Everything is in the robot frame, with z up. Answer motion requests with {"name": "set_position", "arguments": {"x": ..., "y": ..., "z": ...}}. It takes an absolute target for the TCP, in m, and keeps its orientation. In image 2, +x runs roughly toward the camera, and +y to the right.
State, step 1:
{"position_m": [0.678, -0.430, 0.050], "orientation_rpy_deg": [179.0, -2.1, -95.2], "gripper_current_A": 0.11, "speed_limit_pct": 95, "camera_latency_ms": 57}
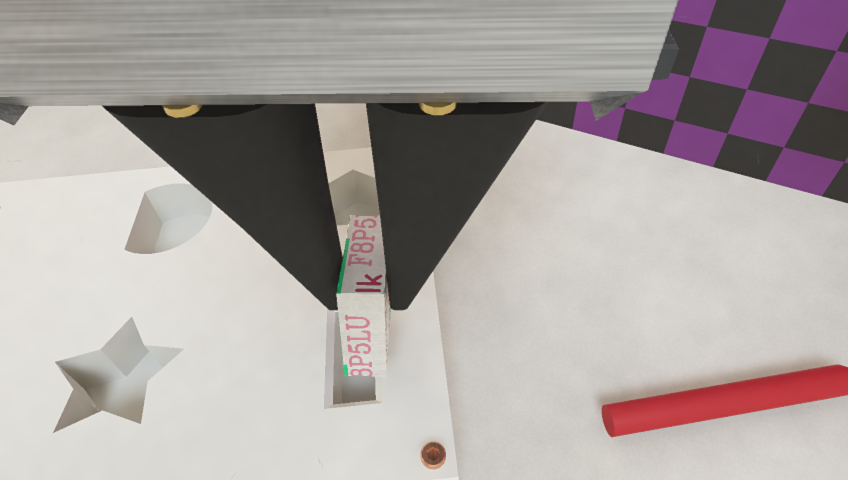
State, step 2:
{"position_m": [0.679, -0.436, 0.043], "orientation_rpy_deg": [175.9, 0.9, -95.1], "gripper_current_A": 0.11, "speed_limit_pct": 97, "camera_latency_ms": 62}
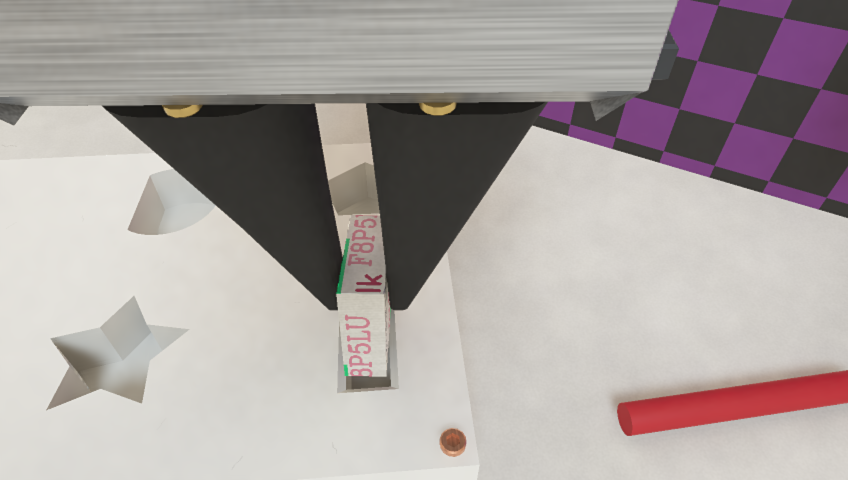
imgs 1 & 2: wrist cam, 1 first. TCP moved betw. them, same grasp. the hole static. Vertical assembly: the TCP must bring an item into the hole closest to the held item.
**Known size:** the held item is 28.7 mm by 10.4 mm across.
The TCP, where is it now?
[0.679, -0.436, 0.043]
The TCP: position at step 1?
[0.678, -0.430, 0.050]
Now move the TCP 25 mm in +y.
{"name": "set_position", "arguments": {"x": 0.679, "y": -0.411, "z": 0.043}}
